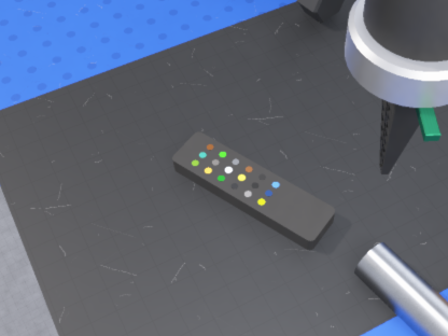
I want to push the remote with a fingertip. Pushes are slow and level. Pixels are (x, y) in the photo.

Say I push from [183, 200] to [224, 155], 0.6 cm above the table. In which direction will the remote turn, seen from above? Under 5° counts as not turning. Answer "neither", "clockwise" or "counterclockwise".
clockwise
